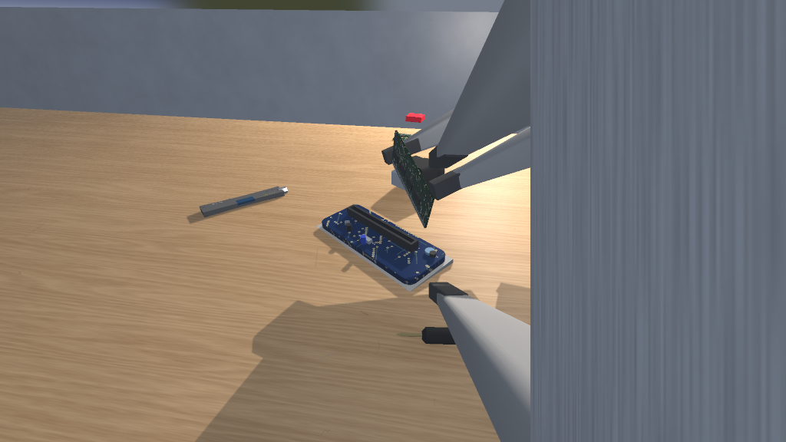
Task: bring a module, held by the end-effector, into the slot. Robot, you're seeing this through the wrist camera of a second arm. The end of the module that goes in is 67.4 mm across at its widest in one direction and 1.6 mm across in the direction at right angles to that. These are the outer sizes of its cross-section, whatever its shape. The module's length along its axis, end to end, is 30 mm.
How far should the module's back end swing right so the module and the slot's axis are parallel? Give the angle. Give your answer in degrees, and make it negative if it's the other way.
-7
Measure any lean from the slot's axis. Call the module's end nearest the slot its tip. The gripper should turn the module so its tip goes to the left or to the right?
So the tip goes to the right.
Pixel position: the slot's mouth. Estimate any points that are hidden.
(379,222)
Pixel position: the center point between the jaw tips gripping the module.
(405,172)
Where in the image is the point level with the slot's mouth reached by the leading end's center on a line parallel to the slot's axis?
(408,218)
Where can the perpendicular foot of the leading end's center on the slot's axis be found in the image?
(377,196)
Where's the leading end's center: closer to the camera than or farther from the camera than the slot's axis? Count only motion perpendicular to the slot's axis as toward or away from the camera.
farther
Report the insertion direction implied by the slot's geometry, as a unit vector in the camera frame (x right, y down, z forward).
[0.05, 0.83, 0.56]
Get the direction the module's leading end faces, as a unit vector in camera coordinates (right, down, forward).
[-0.08, 0.60, 0.80]
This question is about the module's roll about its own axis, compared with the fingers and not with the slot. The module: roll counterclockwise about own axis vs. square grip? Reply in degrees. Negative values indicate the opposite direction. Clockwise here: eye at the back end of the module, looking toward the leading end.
-4
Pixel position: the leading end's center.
(407,192)
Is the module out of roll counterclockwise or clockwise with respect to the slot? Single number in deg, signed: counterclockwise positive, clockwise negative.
-24
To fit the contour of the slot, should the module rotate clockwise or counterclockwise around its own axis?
counterclockwise
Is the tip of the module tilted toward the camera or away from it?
away
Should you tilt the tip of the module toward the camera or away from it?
toward
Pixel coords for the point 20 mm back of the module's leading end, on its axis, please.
(411,172)
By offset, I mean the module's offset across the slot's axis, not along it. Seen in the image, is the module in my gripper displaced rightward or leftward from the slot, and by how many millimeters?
Rightward, 21.8 mm
